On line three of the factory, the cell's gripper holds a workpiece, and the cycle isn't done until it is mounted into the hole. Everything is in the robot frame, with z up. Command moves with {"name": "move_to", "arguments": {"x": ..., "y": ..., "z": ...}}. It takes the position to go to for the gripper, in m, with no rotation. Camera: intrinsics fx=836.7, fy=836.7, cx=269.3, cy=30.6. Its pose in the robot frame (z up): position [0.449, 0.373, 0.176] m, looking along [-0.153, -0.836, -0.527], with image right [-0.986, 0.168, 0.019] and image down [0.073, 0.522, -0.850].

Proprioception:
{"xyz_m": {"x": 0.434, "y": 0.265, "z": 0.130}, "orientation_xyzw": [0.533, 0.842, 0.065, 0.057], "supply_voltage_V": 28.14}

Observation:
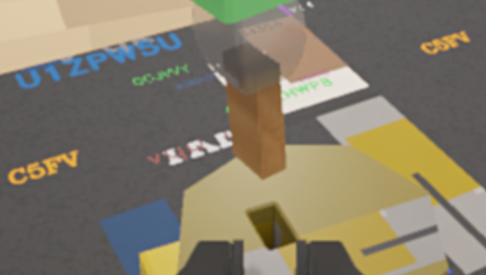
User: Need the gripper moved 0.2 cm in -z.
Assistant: {"name": "move_to", "arguments": {"x": 0.434, "y": 0.265, "z": 0.128}}
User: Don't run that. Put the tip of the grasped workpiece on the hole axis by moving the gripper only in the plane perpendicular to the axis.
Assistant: {"name": "move_to", "arguments": {"x": 0.432, "y": 0.267, "z": 0.130}}
